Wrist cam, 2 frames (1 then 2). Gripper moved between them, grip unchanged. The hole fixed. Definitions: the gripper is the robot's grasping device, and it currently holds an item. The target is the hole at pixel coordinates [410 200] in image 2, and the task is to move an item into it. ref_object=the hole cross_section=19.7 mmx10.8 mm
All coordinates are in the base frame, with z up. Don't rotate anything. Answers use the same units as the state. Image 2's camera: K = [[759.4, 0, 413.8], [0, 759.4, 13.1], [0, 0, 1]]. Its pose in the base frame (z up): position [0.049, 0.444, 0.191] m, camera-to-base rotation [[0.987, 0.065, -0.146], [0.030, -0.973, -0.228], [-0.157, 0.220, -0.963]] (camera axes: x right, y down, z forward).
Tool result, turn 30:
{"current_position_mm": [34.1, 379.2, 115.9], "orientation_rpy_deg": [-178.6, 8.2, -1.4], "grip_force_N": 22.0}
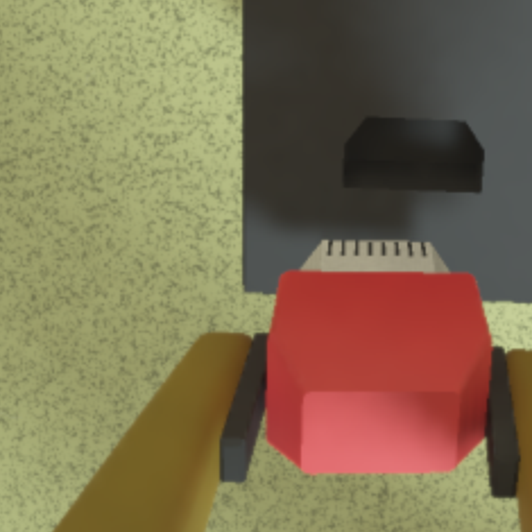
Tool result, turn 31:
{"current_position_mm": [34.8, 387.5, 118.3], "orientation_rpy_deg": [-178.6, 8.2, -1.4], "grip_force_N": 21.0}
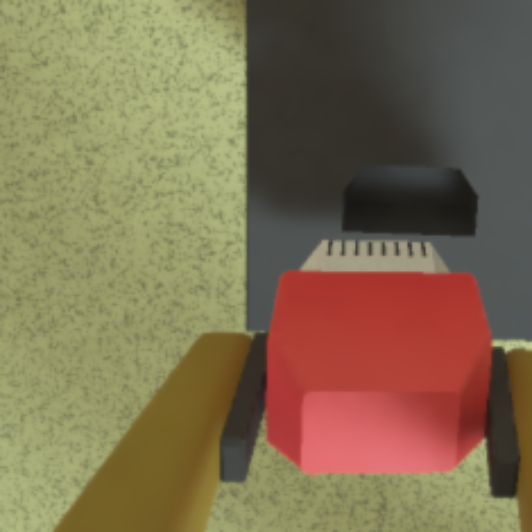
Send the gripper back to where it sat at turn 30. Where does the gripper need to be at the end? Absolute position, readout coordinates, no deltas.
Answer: [34.1, 379.2, 115.9]

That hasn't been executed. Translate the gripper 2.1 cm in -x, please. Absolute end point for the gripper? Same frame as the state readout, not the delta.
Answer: [13.8, 387.5, 118.3]

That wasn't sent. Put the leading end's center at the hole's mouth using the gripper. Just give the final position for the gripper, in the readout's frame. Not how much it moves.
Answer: [36.9, 391.1, 103.4]
